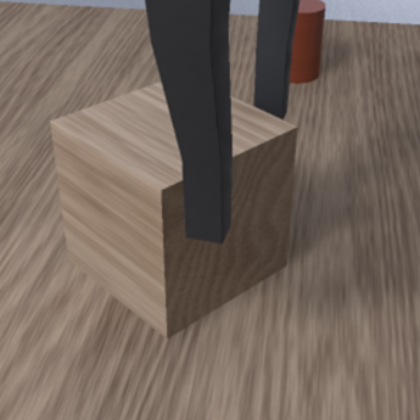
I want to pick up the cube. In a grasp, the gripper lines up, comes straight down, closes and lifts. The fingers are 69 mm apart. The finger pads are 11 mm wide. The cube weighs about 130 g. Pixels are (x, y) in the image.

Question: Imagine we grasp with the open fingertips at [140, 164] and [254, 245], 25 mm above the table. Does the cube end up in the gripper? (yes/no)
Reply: yes
